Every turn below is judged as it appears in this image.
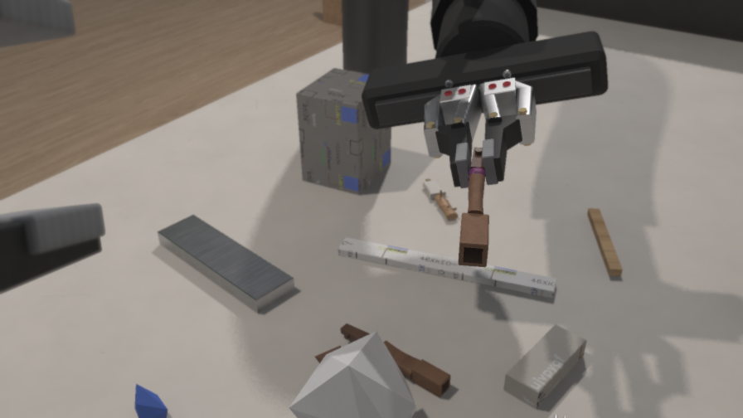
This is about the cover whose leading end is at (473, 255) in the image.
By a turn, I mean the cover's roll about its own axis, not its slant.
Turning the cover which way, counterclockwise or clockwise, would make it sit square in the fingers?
counterclockwise

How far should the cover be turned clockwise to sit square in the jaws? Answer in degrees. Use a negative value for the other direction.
-13
